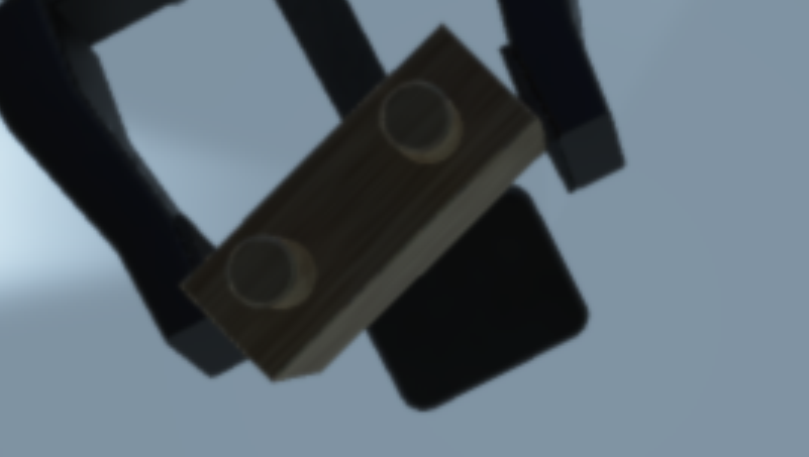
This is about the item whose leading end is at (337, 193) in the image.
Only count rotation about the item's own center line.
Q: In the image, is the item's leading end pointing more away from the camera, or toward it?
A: Toward
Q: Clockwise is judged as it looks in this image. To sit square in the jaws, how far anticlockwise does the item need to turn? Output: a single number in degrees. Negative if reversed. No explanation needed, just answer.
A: -17
